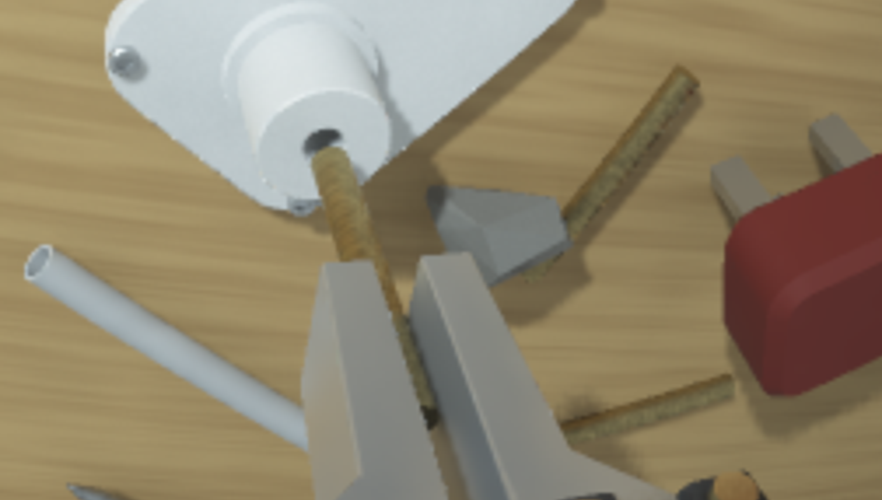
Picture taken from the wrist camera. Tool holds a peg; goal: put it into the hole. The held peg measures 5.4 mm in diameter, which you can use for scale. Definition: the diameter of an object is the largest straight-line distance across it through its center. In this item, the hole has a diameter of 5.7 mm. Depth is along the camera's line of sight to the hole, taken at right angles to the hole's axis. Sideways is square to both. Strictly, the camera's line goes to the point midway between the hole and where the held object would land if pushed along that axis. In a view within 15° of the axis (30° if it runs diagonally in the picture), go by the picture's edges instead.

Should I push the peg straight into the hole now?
Yes. It's lined up and straight, so push it straight in.
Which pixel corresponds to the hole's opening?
(324, 147)
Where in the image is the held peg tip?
(329, 162)
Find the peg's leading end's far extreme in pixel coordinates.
(334, 176)
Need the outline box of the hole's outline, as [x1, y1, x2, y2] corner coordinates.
[304, 130, 344, 163]
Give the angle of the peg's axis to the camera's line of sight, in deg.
40
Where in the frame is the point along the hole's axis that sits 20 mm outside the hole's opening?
(355, 241)
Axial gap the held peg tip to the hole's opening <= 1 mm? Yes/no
no
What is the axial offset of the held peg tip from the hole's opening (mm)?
4
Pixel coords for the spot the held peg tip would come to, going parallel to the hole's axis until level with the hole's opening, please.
(324, 146)
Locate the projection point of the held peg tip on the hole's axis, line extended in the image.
(329, 162)
